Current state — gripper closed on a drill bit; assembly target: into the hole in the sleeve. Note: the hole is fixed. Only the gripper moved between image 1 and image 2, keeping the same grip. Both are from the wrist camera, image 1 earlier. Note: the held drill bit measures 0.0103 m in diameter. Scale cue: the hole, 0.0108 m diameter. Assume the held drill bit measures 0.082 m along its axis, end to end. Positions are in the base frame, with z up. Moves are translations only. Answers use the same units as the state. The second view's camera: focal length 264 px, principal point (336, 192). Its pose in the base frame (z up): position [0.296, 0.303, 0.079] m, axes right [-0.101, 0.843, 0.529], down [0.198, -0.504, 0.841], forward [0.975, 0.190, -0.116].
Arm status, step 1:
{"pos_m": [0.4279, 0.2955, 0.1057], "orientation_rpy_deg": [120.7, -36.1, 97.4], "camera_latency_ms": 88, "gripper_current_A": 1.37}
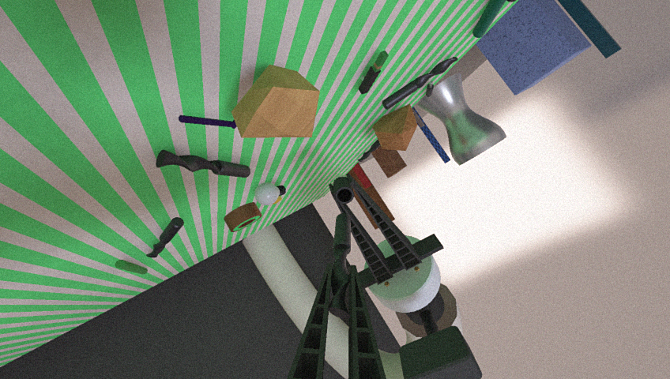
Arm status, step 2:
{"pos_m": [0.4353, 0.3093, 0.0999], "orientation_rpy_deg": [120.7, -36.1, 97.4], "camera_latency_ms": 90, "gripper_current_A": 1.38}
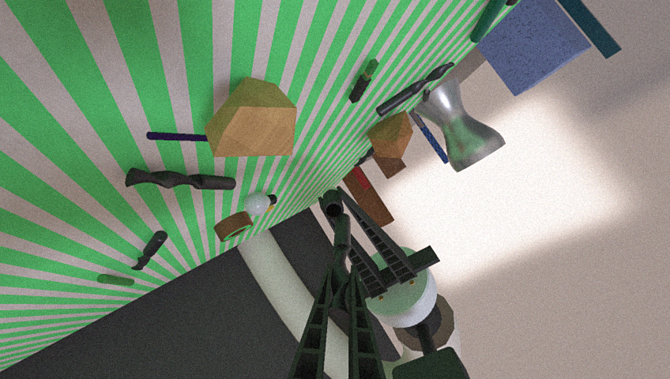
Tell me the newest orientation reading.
[120.7, -36.1, 97.4]
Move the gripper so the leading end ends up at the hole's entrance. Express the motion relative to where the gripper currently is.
[-0.0029, -0.0030, -0.0083]
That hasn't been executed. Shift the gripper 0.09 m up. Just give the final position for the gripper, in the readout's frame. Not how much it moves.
[0.4353, 0.3093, 0.1899]
